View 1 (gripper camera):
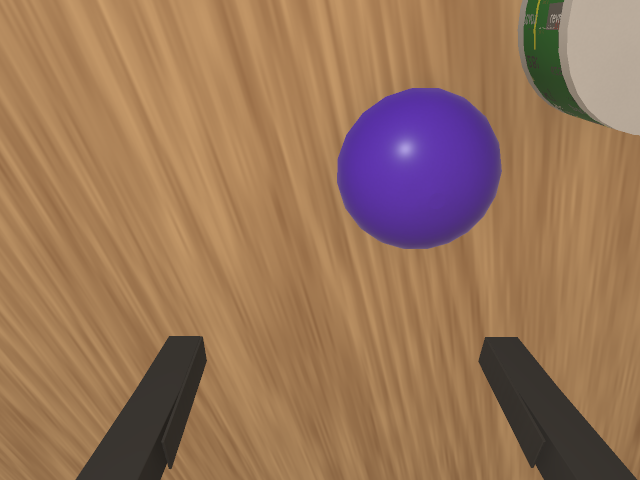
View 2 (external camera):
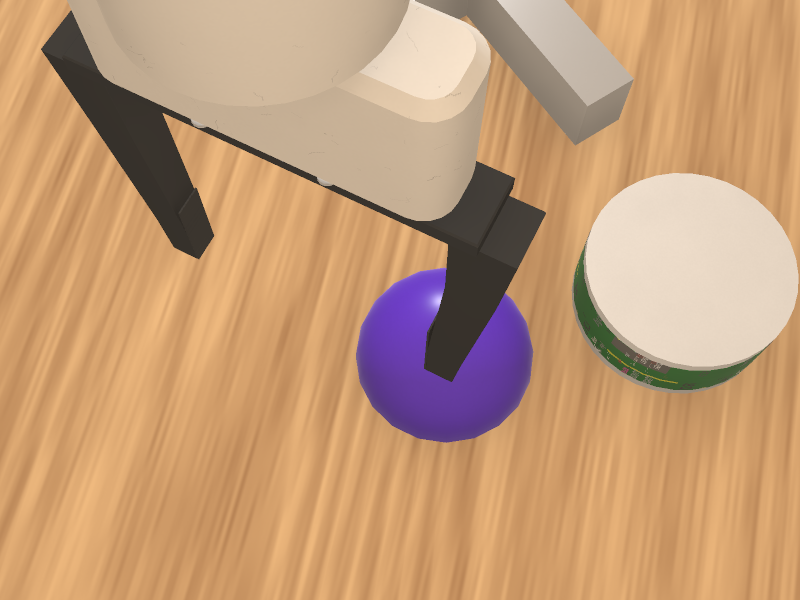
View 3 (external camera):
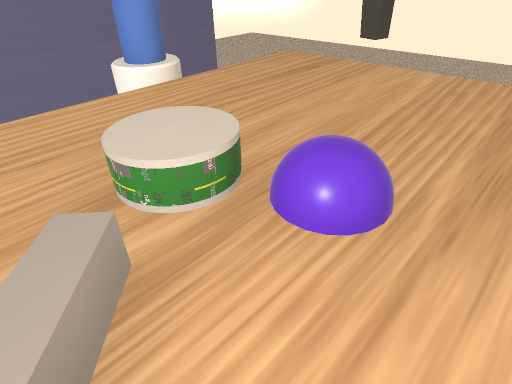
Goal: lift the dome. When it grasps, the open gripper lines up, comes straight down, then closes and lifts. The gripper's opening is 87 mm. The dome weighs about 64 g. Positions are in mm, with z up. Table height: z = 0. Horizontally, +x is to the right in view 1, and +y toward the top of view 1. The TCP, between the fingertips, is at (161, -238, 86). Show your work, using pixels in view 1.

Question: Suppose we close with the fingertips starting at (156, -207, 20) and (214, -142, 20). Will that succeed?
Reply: Open fingertips: (324, 185) and (490, 7)
Their height above the table: 20 mm
Way in: clear.
The fingers overlap it by 4 mm from their tips.
They only catch its edge, so the first finger pushes it aside.
Answer: No.
